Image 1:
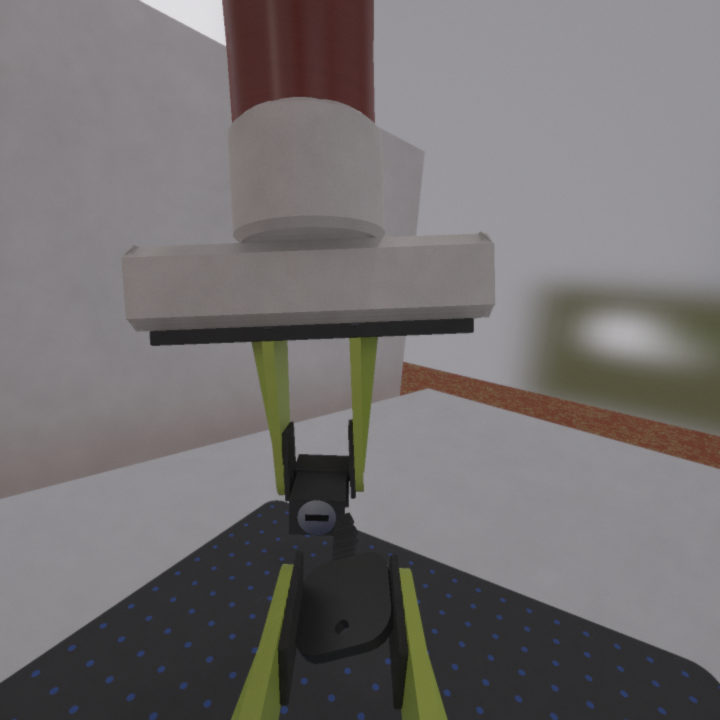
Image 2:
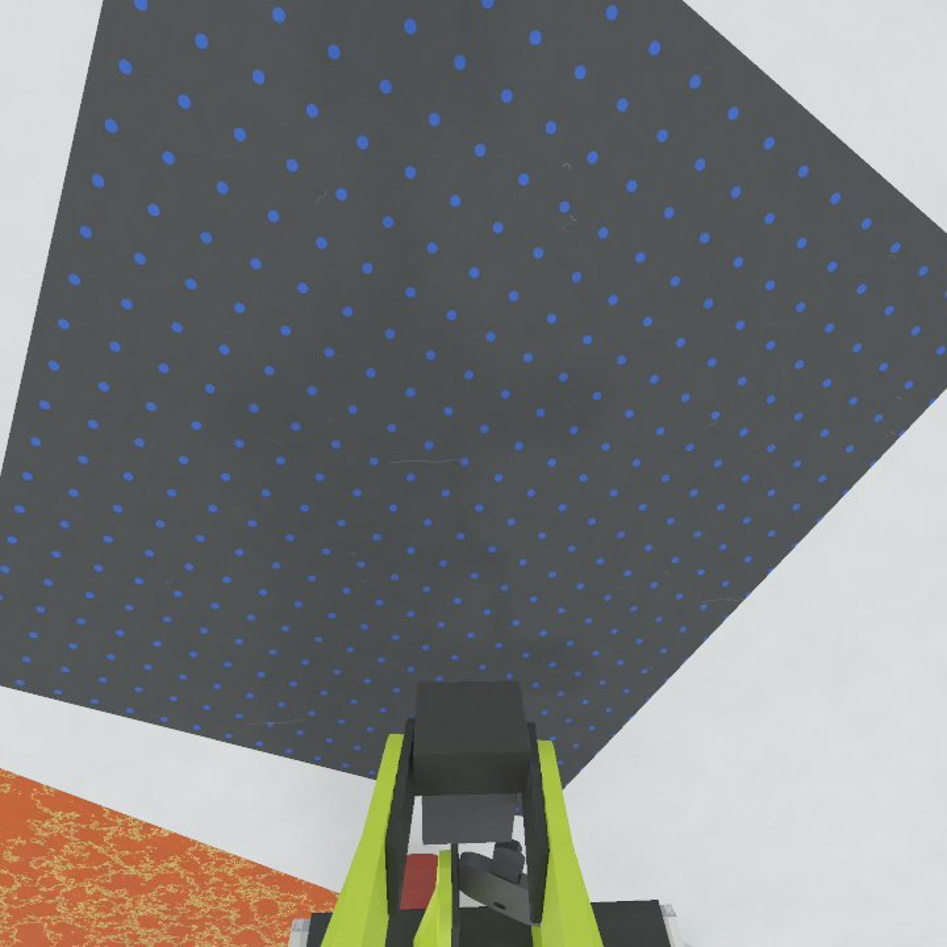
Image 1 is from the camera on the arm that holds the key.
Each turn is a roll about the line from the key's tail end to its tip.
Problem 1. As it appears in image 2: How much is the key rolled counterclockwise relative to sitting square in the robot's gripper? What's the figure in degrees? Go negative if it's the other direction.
-22

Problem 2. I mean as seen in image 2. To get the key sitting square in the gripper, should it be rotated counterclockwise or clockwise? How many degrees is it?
22 degrees counterclockwise
